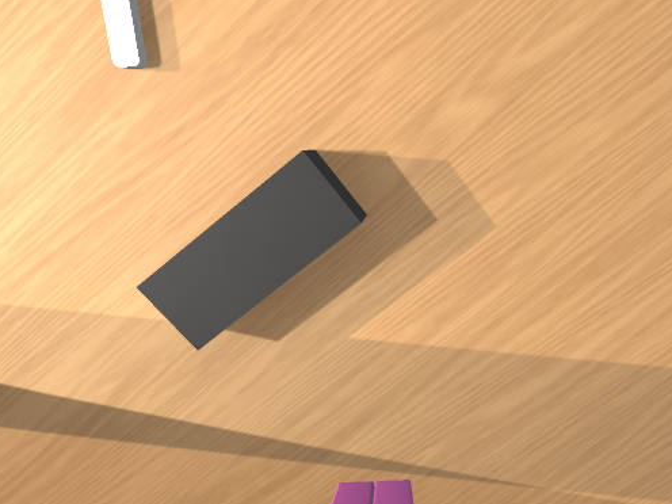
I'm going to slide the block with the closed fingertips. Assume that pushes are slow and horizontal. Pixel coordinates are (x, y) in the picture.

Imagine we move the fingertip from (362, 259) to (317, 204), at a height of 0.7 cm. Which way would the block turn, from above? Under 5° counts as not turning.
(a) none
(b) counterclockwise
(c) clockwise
b
